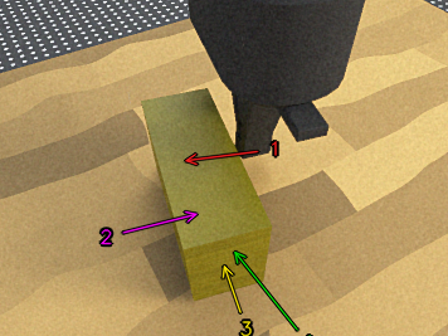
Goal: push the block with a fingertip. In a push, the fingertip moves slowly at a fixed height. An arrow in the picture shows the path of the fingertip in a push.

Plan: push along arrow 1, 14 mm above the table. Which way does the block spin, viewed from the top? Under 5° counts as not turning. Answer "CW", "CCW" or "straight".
CCW
